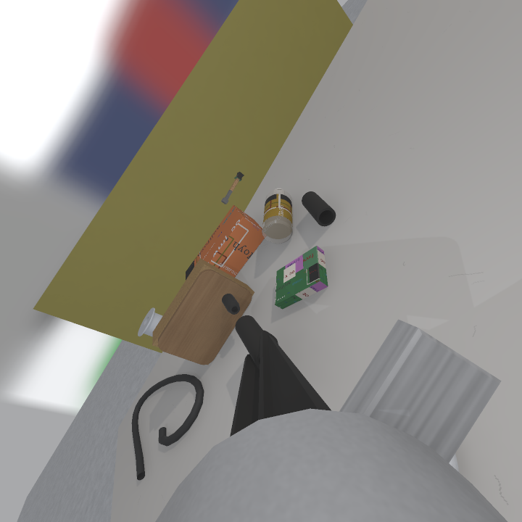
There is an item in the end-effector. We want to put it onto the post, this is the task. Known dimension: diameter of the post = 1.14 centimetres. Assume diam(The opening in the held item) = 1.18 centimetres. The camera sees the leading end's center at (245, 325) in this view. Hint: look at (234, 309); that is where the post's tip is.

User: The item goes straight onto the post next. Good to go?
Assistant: Yes. It's lined up and straight, so guide it straight on.
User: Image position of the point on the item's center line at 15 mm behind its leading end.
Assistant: (252, 335)
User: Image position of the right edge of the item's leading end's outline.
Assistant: (255, 323)
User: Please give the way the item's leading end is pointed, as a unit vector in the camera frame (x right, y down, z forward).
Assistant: [-0.37, -0.24, 0.90]
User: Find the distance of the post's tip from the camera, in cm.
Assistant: 21.2 cm
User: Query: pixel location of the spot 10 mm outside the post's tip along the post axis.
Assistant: (238, 314)
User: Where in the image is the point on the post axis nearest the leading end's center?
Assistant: (245, 325)
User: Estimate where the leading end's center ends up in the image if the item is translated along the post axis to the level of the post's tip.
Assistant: (234, 309)
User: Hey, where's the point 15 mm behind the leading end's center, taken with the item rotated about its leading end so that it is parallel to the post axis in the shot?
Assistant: (252, 335)
